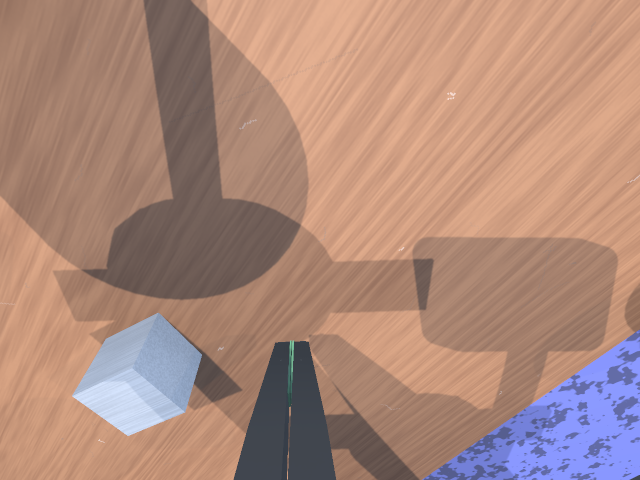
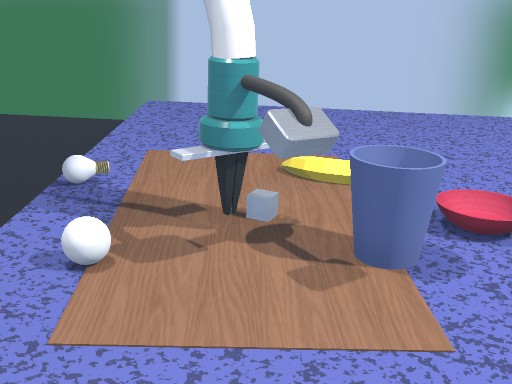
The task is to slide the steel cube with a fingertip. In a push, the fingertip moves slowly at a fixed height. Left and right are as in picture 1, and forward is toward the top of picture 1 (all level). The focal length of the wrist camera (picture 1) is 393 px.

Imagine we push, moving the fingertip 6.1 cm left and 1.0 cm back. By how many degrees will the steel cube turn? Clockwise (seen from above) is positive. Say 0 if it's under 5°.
-46

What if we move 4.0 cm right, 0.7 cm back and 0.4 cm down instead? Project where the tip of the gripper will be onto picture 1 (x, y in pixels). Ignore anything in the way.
[404, 350]

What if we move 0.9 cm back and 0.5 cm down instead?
[293, 354]

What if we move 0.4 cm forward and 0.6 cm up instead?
[291, 351]

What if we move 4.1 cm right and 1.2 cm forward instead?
[414, 317]
